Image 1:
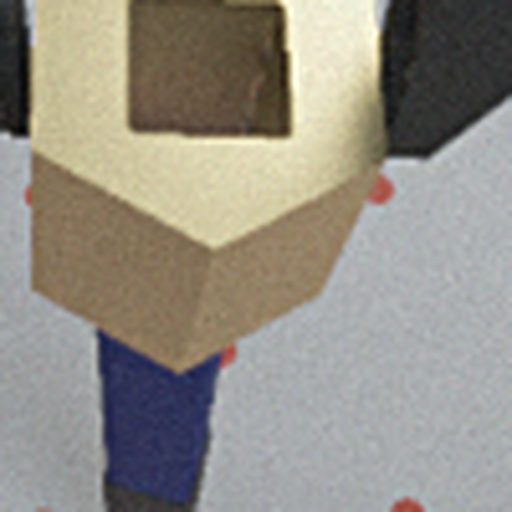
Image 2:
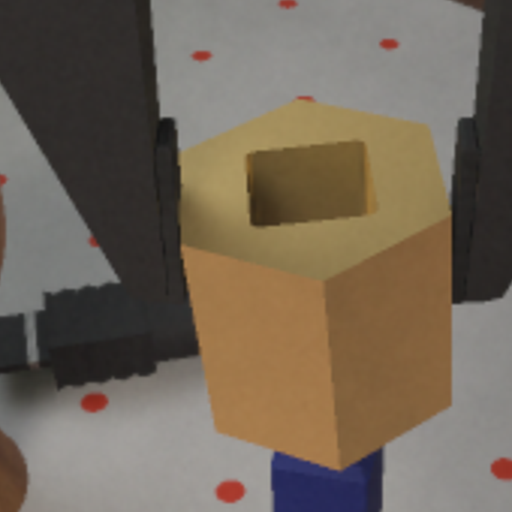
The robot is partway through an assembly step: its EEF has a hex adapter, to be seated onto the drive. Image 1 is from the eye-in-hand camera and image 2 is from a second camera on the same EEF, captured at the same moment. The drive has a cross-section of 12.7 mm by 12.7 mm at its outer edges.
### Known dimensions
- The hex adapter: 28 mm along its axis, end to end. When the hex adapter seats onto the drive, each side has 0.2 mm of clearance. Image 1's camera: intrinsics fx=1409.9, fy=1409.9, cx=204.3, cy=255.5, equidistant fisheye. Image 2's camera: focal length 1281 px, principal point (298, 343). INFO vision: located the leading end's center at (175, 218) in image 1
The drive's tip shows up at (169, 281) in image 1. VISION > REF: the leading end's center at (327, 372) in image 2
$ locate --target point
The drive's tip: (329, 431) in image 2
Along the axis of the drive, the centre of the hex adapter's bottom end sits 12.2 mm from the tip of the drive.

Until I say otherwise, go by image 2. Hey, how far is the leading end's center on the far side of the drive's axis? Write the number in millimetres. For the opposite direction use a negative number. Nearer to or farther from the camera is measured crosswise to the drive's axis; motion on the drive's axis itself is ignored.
-1.6
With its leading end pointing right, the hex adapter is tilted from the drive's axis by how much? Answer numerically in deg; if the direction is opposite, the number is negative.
+4
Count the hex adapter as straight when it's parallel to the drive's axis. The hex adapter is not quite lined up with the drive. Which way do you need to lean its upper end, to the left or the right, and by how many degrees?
To the right, 4°
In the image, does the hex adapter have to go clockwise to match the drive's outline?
Yes.
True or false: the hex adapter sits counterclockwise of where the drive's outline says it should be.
True.
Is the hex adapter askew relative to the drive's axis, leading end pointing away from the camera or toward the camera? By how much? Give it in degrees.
Away, 1 degree
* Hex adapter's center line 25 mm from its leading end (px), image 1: (204, 86)
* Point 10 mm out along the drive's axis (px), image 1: (171, 243)
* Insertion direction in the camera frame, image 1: [-0.05, 0.39, 0.92]
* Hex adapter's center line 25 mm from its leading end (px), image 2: (312, 207)
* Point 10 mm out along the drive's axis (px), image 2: (328, 375)
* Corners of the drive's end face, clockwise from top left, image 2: (298, 396), (377, 408), (361, 469), (278, 455)
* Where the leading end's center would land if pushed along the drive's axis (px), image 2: (327, 440)
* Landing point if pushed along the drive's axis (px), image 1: (171, 267)
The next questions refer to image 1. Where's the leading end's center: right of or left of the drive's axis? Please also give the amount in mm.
Right, 0.2 mm
